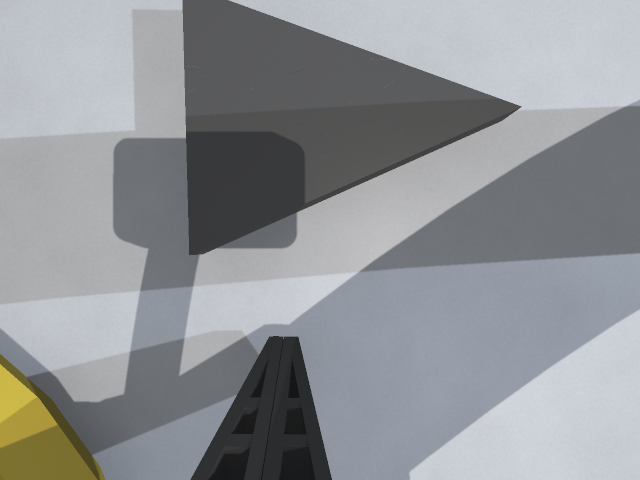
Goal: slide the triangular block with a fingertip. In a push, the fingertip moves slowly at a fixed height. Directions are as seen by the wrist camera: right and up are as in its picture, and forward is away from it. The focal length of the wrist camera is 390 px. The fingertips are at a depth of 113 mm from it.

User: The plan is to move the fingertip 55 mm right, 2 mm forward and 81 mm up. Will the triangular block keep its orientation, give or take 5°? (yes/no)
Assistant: no
